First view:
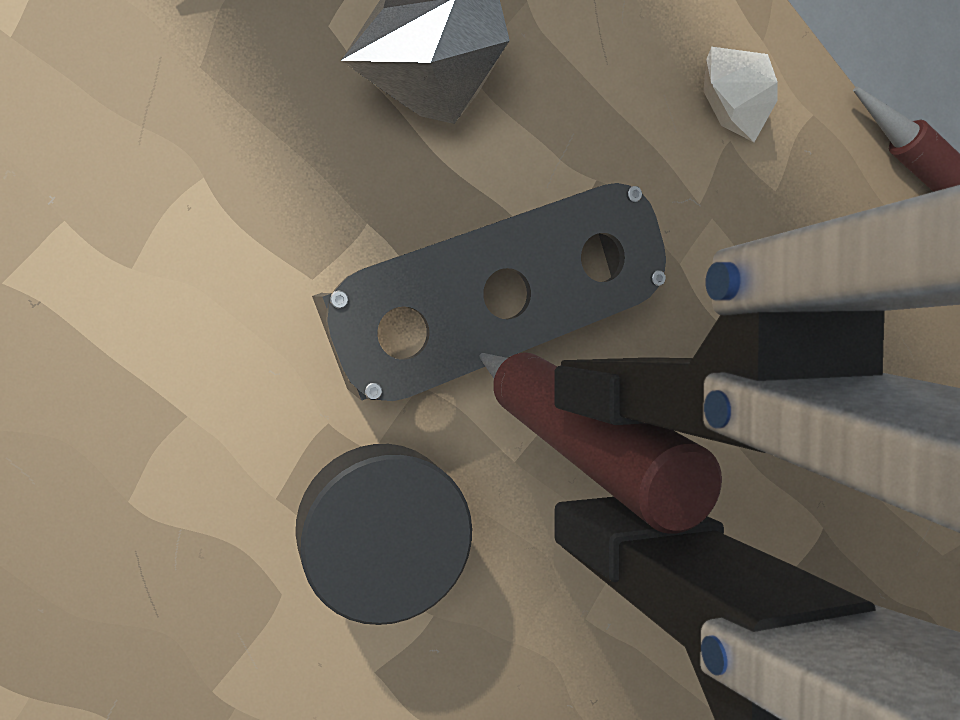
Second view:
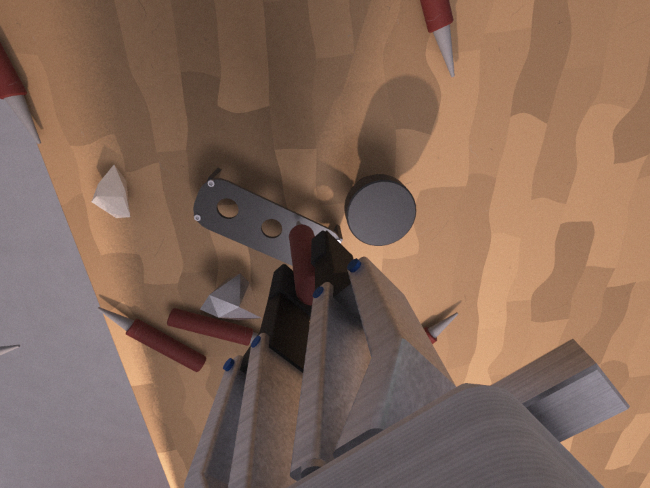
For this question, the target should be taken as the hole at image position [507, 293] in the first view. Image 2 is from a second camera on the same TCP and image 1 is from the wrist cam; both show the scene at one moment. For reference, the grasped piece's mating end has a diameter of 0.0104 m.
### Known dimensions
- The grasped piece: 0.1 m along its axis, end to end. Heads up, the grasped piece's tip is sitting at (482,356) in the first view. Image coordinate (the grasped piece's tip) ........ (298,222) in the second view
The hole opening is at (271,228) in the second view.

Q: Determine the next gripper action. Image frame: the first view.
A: Tilt the grasped piece's rear end 8° toward the top of the picture, pivoting on its leading end. Shift the grasped piece 18.6 mm toward the top of the picture and 6.1 mm to the far side. Then guide it straight in.
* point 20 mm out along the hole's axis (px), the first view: (534,294)
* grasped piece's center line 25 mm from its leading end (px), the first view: (514,377)
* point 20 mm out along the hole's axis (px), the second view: (268,240)
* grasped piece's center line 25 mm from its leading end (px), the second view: (301,233)
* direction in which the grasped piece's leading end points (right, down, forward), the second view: [-0.14, -0.34, 0.93]
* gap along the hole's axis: 3.2 mm
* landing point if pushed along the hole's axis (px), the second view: (298,220)
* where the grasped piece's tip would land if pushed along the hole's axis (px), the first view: (479,355)
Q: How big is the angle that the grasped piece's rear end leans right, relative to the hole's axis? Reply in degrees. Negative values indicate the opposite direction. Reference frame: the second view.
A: +4
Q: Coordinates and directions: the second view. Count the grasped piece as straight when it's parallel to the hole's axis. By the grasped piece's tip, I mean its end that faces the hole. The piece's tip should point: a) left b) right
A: b
